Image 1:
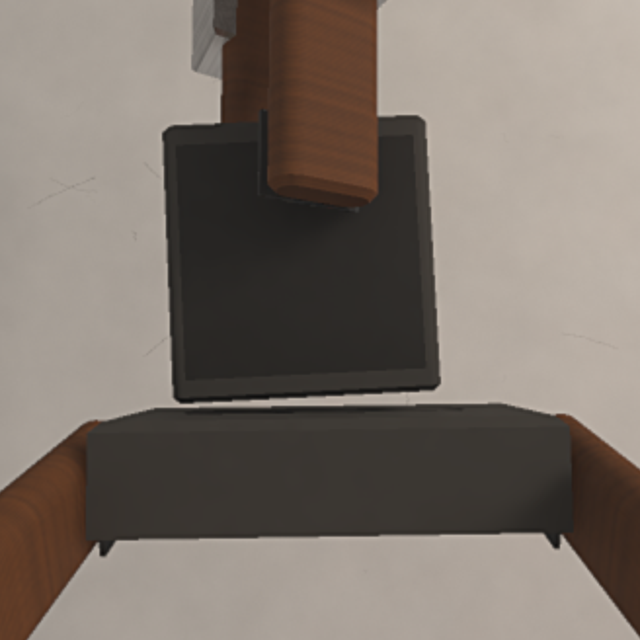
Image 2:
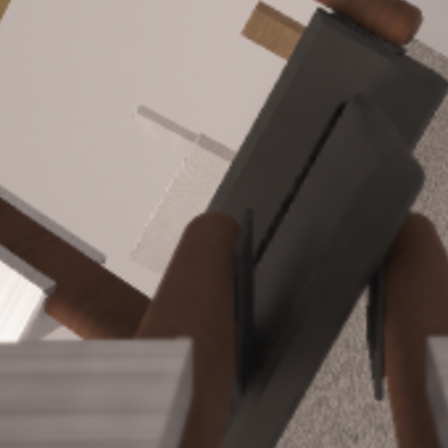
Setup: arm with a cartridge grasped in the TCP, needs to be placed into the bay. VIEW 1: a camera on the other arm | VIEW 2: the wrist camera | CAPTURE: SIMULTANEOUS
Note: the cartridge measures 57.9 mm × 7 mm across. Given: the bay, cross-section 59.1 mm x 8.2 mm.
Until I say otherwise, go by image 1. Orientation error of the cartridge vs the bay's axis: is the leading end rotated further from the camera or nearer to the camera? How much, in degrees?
Further, 1°
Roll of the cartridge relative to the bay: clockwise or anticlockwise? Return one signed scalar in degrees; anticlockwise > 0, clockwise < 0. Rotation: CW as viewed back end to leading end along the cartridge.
0
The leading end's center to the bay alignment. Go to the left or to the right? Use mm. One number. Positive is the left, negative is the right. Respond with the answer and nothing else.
-3.6
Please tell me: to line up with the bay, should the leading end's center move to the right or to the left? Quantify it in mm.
Right, 3.6 mm
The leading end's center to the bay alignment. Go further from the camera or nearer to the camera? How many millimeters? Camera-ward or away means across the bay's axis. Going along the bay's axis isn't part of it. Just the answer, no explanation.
0.0 mm
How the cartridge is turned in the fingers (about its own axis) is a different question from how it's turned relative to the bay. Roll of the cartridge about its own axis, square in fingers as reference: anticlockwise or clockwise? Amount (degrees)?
Clockwise, 28°
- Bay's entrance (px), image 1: (324, 410)
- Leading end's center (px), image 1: (307, 396)
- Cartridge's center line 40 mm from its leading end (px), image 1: (299, 214)
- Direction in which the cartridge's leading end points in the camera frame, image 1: [0.05, 1.00, -0.03]
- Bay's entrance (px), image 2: (298, 218)
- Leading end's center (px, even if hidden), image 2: (305, 209)
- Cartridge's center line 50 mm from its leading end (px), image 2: (306, 312)
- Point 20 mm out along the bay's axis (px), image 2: (296, 255)
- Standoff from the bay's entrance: 3.1 mm
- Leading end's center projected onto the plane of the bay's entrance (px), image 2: (305, 205)
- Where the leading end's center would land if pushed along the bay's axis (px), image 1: (308, 410)
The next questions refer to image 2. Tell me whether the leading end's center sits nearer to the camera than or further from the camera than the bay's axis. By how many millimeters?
Nearer, 3.2 mm
